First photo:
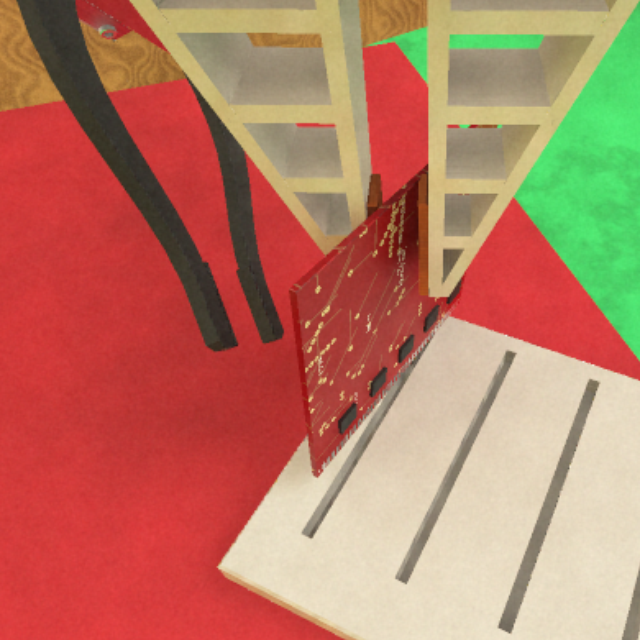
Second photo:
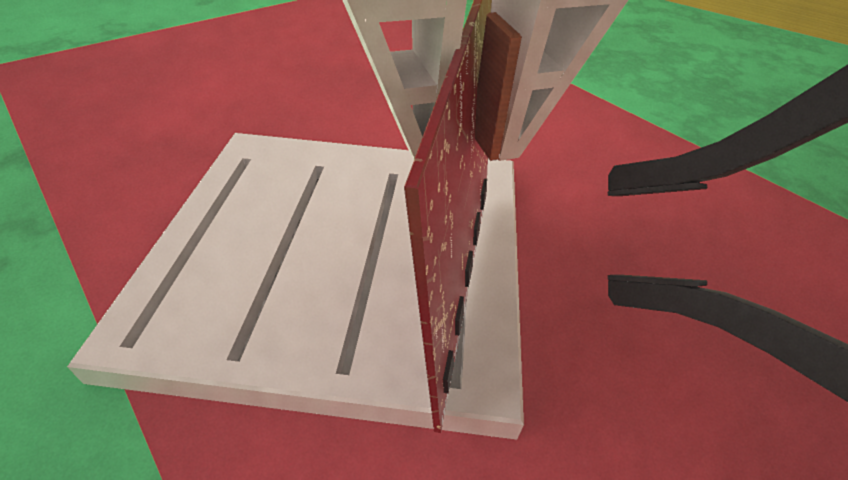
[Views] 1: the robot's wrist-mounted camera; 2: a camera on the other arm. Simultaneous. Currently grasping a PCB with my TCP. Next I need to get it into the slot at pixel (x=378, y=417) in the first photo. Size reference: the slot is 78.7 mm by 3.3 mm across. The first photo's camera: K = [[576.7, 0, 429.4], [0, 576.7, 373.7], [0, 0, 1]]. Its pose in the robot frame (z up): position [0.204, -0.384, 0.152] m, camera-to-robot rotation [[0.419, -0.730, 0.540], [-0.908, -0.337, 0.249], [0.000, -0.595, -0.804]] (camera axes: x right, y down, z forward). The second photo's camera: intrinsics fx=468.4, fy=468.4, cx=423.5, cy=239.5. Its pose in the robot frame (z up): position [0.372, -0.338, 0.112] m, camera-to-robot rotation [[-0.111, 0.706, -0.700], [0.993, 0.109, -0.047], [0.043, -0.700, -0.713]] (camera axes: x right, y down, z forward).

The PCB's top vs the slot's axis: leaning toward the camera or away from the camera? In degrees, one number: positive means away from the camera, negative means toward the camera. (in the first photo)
-1
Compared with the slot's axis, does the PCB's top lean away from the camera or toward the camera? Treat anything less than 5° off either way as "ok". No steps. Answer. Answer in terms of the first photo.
ok
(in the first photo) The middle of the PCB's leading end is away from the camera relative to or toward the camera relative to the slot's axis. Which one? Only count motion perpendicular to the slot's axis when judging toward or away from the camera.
away
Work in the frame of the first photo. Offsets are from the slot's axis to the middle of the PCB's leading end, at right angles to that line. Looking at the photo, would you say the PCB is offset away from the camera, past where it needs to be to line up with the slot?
Yes
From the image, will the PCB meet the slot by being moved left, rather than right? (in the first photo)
Yes
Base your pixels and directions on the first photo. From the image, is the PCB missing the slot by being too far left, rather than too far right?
No
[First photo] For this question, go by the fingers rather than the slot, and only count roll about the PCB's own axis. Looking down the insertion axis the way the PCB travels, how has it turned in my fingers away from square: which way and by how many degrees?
Clockwise, 30 degrees
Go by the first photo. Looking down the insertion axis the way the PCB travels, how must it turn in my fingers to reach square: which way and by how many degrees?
Counterclockwise, 30 degrees
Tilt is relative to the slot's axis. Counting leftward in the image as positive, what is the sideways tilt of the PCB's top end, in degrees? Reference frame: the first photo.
-6°
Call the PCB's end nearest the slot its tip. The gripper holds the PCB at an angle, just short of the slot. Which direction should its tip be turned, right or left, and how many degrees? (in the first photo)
Right, 6 degrees
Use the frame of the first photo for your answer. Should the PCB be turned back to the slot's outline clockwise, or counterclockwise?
counterclockwise
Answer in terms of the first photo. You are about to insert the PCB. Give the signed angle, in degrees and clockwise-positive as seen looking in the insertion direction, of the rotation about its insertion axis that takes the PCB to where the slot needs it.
-6°
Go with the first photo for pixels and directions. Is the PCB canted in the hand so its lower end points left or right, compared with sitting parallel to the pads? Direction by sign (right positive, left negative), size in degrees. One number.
-6
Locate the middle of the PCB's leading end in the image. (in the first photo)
(394,379)
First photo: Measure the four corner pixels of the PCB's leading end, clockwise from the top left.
(452,304), (456,306), (321,473), (316,470)
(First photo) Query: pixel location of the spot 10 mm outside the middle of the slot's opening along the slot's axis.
(376,397)
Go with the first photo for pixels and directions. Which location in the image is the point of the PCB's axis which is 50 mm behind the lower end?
(407,253)
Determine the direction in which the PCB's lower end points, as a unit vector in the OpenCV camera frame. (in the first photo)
[-0.11, 0.58, 0.81]
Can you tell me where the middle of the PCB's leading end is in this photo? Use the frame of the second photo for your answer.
(465,291)
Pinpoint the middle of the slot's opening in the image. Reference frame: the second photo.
(463,264)
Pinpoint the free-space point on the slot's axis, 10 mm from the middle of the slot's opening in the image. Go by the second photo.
(466,240)
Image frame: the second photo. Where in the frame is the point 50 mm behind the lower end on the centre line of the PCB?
(465,136)
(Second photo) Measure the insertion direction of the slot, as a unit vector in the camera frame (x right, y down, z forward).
[-0.04, 0.70, 0.71]
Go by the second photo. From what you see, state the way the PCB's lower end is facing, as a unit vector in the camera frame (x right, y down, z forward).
[0.06, 0.68, 0.73]
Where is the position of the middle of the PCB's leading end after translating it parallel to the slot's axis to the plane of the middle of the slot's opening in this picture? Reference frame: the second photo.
(464,298)
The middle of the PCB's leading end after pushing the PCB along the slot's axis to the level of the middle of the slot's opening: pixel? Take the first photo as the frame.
(395,384)
